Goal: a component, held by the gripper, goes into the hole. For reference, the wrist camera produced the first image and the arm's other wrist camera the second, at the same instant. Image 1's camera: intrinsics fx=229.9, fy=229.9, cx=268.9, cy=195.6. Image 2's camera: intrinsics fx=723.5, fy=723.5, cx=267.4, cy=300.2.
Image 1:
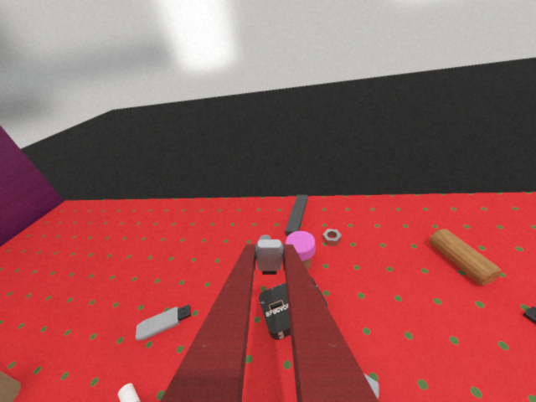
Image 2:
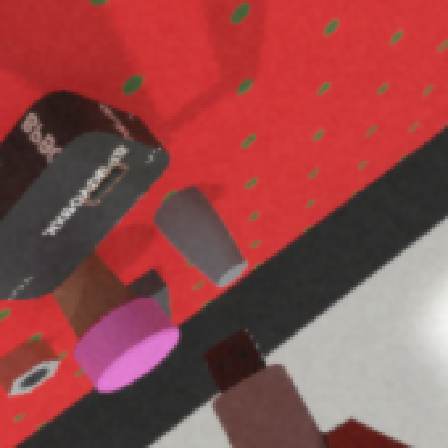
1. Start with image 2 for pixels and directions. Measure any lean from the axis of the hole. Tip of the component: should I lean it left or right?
Left.
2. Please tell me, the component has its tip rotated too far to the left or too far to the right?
Too far to the right.
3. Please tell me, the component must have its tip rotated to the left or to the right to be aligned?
To the left.
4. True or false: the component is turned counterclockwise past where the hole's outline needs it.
False
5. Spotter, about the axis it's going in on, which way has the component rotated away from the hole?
Clockwise
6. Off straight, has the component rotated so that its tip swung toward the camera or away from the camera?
Away from the camera
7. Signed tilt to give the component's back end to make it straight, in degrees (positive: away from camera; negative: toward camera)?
+15.6°
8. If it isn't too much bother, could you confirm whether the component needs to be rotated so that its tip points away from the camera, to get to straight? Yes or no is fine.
No
